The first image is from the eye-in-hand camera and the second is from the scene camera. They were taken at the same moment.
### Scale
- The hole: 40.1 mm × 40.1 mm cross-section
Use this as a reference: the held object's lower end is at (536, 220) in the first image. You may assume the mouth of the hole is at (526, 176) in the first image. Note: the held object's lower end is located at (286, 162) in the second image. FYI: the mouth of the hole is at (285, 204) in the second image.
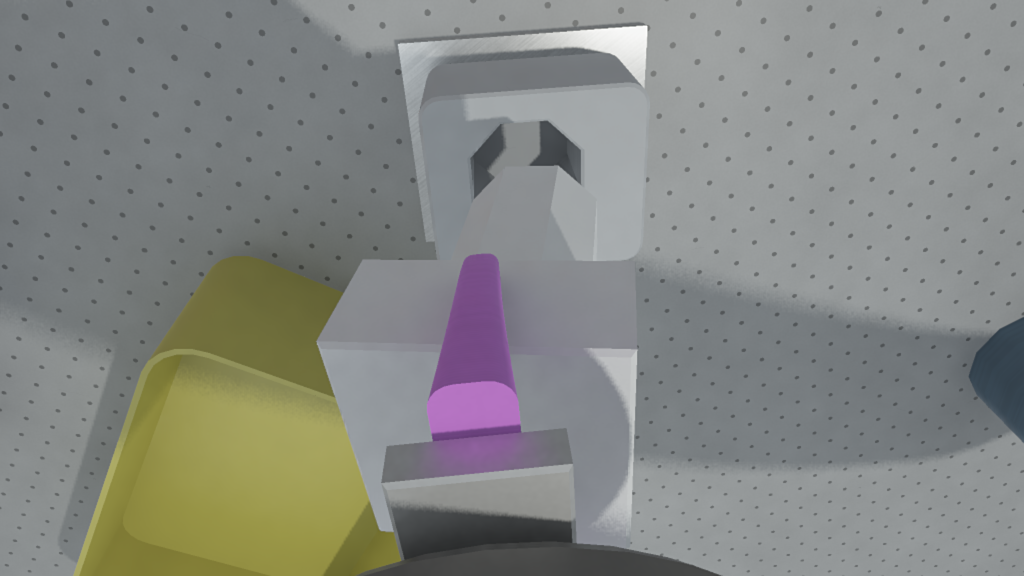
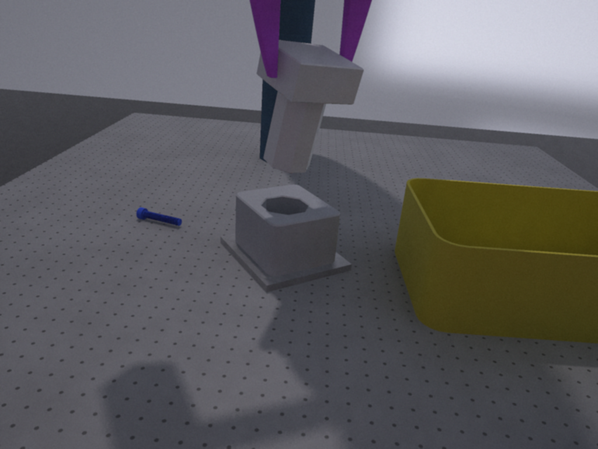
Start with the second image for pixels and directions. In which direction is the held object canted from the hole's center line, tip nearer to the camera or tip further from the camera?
further
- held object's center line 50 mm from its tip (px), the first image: (515, 319)
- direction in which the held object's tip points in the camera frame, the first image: [0.13, -0.59, 0.80]
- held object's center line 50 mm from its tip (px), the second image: (299, 107)
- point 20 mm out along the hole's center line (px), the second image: (286, 183)
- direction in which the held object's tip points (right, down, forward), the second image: [-0.23, 0.82, 0.52]
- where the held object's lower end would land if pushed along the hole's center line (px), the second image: (283, 204)
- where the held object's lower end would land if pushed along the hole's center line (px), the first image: (527, 173)
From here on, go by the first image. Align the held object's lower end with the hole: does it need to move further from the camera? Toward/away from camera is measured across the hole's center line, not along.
yes
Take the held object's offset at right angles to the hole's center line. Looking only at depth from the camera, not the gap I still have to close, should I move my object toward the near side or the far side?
Toward the far side.
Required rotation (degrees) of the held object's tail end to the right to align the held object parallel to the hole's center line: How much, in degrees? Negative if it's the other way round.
11
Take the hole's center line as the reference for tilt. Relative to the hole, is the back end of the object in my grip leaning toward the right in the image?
No
